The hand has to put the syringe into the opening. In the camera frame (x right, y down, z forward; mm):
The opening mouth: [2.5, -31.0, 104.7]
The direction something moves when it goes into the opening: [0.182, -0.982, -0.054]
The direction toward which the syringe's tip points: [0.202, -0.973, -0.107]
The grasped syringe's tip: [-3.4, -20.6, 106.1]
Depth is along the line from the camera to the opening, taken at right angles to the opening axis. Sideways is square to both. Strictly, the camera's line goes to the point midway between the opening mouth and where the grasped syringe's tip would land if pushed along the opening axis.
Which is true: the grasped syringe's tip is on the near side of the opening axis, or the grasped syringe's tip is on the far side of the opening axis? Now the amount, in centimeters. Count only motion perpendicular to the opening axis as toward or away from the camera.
0.1 cm to the far side
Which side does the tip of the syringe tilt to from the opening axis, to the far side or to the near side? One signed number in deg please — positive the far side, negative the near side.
-3
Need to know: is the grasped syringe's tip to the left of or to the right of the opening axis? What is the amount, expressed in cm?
0.4 cm left
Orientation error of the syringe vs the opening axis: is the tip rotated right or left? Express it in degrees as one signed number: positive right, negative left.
1
